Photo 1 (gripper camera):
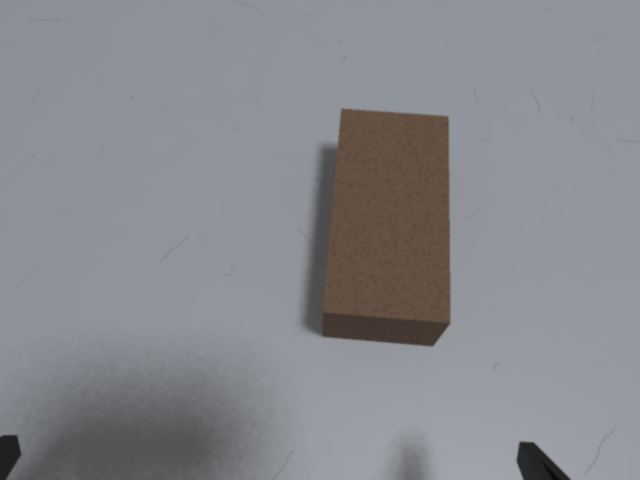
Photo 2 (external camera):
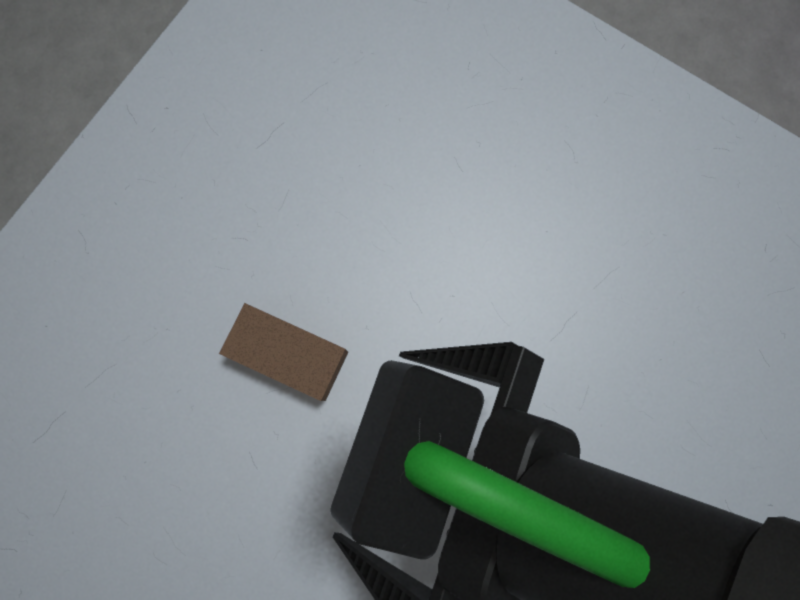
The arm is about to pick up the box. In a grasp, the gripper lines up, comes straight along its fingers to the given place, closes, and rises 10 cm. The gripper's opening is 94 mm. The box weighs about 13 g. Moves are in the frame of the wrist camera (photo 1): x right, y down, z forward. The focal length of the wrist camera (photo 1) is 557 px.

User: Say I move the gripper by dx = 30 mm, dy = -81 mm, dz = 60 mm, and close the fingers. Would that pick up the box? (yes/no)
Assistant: no

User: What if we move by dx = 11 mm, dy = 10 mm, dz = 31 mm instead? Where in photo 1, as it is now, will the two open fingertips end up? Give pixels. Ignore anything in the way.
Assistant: [133, 439] and [520, 444]

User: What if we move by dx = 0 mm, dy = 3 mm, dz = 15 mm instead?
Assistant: [56, 432] and [493, 438]
